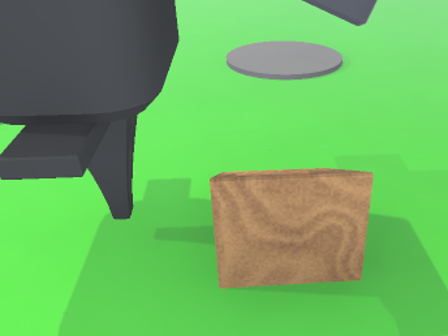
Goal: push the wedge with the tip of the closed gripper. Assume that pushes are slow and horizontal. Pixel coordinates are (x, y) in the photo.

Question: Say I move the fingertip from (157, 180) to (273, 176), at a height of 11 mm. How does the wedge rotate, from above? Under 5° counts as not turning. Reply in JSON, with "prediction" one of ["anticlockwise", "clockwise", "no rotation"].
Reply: {"prediction": "clockwise"}
